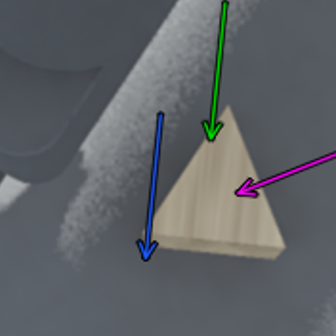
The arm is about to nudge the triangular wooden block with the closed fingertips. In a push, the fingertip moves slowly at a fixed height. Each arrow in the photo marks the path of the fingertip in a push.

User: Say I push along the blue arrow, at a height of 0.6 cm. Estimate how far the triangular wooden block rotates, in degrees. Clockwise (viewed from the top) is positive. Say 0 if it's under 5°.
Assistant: -19
